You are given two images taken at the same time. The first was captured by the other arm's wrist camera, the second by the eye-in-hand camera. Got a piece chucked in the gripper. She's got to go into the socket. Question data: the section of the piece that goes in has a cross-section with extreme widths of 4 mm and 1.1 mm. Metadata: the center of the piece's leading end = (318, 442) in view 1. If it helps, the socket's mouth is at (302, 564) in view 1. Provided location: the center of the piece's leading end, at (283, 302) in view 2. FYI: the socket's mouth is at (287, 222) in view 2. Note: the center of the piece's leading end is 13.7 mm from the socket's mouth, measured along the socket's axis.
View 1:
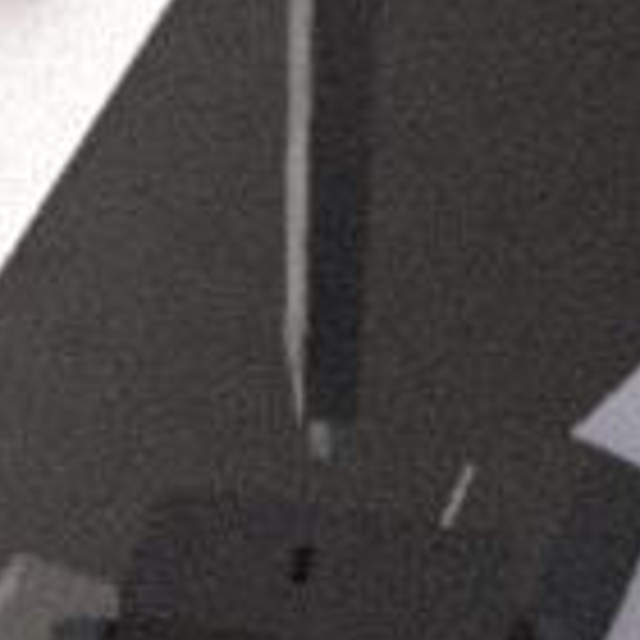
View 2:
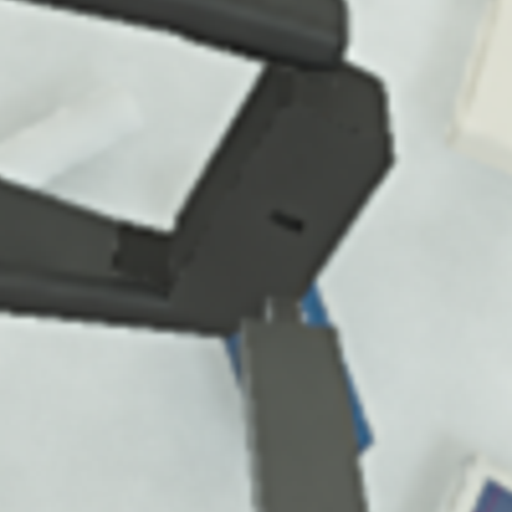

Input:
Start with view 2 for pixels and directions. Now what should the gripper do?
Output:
Swing the piece's tail end 3.9 deg left and 2.5 deg toward the camera, pivoting on its tip. Turn it 17.7 deg clockwise, as seen from its tail end. Move the piece 1 mm right and 1 mm toward the camera. Then push it straight in.
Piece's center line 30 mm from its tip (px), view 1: (330, 74)
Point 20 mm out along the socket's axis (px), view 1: (301, 377)
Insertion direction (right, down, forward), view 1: [-0.01, 0.80, 0.60]
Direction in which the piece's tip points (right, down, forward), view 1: [-0.02, 0.84, 0.54]
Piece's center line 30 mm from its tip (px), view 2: (309, 506)
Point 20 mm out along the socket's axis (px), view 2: (290, 330)
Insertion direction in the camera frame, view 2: [-0.05, -0.64, 0.77]
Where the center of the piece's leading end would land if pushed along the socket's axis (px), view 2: (282, 230)
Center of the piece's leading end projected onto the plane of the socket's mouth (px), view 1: (318, 565)
